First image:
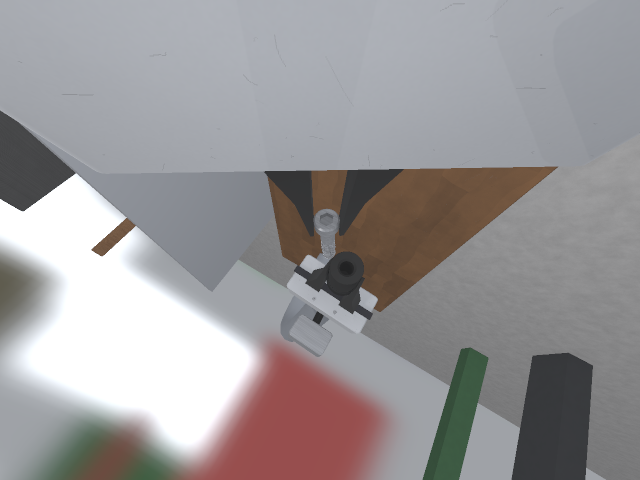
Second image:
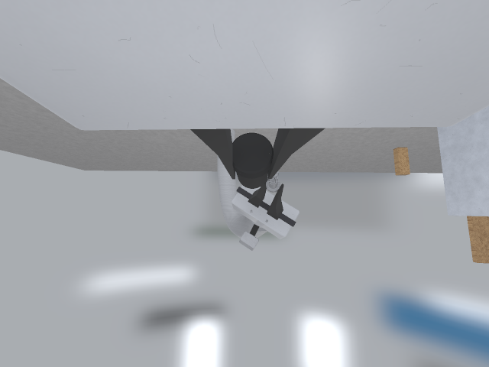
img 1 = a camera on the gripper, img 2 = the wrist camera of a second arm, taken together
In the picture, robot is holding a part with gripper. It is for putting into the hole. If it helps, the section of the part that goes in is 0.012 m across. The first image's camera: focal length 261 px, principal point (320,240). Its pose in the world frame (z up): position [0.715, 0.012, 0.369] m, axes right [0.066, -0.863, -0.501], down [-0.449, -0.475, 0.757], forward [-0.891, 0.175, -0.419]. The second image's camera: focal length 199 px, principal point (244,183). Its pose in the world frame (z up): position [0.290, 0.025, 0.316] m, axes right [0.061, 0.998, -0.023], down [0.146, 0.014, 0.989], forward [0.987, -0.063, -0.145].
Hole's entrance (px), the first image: (347,267)
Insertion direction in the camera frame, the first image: [-0.01, 0.35, 0.94]
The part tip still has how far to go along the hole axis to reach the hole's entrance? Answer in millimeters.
Unclear at this size: about 0 to 17 mm. A closer look would settle it.
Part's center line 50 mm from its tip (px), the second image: (273,183)
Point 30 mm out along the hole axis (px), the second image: (253,182)
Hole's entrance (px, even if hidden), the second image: (252,174)
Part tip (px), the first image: (328,253)
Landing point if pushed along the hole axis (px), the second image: (272,171)
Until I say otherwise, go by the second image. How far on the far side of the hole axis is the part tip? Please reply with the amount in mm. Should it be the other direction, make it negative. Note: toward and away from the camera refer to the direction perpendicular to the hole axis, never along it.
+5.1
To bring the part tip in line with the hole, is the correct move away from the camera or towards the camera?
Towards
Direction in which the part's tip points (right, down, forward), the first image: [0.06, 0.41, 0.91]
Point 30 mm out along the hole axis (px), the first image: (350,257)
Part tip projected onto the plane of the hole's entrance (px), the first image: (328,253)
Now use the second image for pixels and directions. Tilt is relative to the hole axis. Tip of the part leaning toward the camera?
Yes
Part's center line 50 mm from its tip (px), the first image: (327,228)
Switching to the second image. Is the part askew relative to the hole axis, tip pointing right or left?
Left
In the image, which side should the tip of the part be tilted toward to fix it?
Right
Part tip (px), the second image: (272,171)
